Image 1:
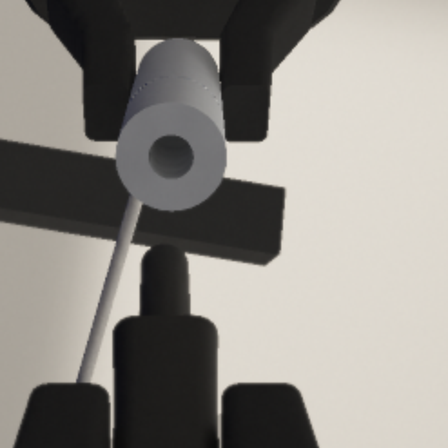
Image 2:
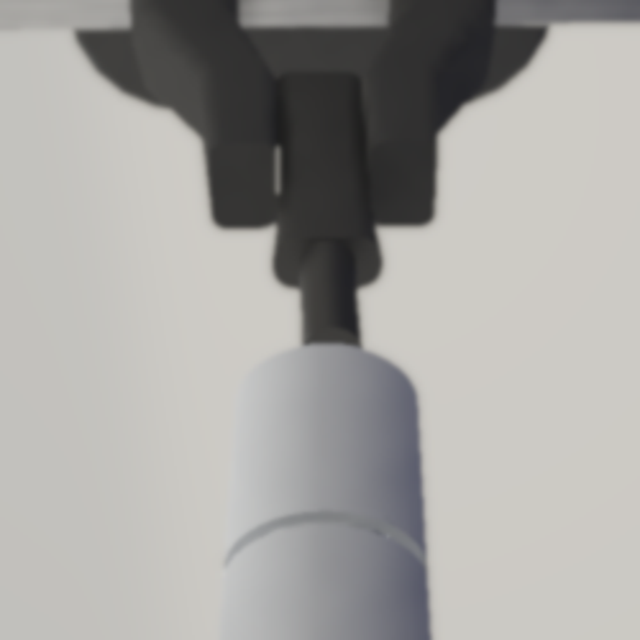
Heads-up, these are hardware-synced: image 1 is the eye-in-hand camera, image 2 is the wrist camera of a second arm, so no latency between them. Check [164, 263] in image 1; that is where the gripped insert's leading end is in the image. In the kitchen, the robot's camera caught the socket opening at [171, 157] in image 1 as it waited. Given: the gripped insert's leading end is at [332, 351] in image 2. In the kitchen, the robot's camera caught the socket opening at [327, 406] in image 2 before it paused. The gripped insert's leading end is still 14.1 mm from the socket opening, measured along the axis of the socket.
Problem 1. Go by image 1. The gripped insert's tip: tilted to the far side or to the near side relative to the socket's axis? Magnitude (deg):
10.4° to the near side
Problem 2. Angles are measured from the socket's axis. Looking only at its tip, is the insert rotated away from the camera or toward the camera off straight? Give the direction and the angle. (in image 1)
Toward the camera, 10.4°
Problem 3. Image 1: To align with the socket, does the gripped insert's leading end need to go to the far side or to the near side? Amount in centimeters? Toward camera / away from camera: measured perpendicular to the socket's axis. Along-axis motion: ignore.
0.9 cm to the near side
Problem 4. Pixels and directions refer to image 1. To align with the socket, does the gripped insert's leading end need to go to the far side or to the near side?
Near side
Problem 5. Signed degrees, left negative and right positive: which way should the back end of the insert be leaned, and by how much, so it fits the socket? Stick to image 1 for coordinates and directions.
-2.9°
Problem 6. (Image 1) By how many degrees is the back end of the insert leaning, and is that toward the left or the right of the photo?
2.9°, toward the right.
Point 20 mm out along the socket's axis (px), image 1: [166, 208]
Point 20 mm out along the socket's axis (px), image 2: [328, 237]
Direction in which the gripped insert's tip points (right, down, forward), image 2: [0.03, 0.46, -0.89]
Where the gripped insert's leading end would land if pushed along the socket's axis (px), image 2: [331, 476]
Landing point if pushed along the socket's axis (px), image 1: [168, 222]
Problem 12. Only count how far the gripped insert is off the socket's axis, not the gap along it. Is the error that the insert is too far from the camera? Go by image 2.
Yes
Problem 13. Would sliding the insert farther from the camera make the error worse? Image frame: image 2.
Yes
